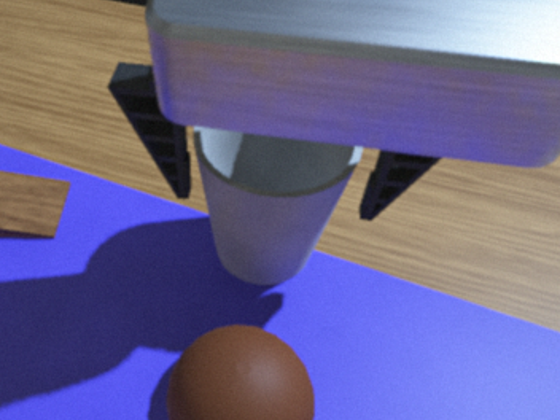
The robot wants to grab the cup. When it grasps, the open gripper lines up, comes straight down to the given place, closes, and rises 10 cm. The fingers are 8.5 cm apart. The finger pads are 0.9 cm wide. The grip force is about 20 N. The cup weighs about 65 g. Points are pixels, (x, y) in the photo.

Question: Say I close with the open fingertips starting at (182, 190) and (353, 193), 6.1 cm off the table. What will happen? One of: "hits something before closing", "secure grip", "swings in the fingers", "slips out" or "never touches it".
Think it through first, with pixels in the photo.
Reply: Way in: clear.
The fingers overlap it by 2.5 cm from their tips.
Width at the pads: 7.6 cm
Once gripped, the pads press on it about 5° from head-on.
Weight: about 65 g
Center of mass: (268, 200), 1.3 cm horizontally from the middle of where it's gripped
The pads can hold that.
Answer: secure grip
